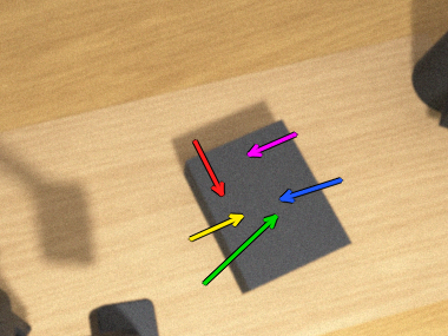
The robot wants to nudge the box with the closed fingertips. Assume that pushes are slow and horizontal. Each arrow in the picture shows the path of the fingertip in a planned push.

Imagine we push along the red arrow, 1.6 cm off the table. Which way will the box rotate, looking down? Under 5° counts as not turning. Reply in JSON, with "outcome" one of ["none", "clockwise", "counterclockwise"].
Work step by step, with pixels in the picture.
The push goes from (195, 141) to (221, 194).
In the picture, it goes mostly down.
The center of mass is at (262, 206).
The push's line passes left of the center of mass.
Pushing down, left of the center of mass, turns it counterclockwise.
Answer: {"outcome": "counterclockwise"}
